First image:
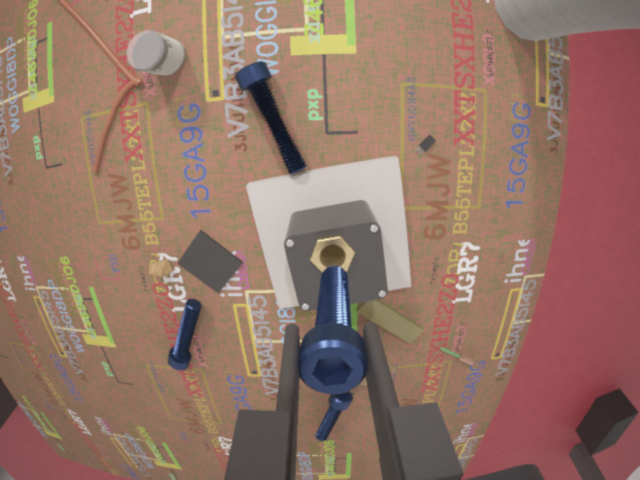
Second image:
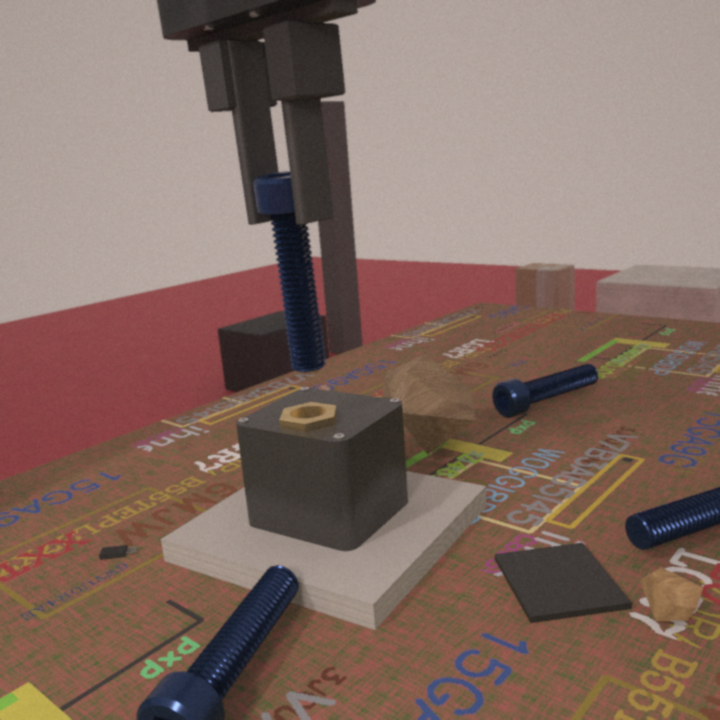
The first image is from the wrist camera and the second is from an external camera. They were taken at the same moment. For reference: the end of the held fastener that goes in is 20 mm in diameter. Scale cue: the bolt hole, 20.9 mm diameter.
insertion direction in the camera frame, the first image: [-0.01, -0.38, 0.93]
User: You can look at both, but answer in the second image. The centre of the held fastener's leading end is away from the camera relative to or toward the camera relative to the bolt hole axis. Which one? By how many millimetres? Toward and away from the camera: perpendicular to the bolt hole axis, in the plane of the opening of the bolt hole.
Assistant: away, 3.0 mm
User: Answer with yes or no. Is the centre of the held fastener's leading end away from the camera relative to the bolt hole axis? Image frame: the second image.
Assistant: yes
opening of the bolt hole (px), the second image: (308, 412)
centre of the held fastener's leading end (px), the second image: (309, 365)
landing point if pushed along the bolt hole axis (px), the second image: (313, 409)
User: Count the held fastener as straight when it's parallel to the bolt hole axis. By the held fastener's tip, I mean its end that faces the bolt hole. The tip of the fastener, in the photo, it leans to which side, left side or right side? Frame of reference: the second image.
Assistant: right
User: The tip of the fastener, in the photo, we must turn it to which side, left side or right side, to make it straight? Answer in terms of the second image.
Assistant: left
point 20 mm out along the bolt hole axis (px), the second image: (304, 378)
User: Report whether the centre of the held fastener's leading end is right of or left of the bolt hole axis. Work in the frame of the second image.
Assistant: right
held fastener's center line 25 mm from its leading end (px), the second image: (303, 324)
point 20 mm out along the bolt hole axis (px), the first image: (333, 268)
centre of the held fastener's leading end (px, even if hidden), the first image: (334, 277)
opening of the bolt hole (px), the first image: (332, 256)
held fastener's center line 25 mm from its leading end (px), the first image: (334, 292)
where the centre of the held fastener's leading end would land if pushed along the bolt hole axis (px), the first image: (332, 261)
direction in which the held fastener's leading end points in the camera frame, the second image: [0.10, 0.92, 0.37]
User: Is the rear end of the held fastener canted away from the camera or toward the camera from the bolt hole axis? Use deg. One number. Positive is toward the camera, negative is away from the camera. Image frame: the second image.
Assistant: 6
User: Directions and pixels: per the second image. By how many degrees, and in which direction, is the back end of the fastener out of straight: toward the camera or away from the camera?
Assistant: 6°, toward the camera
